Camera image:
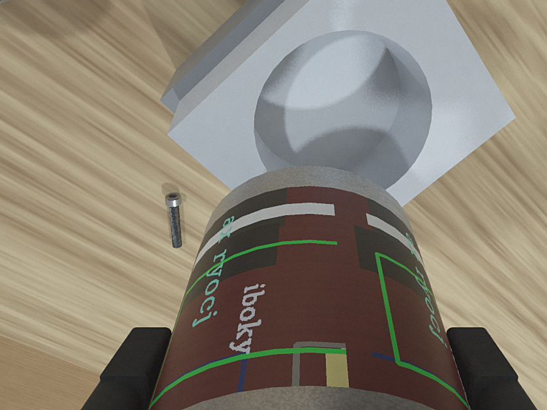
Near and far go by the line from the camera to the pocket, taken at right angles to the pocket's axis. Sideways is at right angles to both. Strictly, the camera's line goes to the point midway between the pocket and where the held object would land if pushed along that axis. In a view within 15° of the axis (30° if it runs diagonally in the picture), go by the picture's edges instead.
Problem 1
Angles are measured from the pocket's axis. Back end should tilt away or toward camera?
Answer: toward
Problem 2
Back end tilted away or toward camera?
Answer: away
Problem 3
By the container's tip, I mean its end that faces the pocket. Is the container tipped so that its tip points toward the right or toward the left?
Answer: Its tip points toward the right.
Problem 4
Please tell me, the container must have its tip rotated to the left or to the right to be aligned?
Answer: To the left.
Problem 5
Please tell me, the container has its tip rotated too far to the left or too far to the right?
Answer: Too far to the right.
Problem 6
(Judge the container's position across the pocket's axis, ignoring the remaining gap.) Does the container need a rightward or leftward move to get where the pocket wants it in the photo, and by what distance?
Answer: Rightward, 27.5 mm
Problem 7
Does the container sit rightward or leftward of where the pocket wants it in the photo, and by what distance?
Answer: Leftward, 27.5 mm
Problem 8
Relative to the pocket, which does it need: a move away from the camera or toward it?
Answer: toward
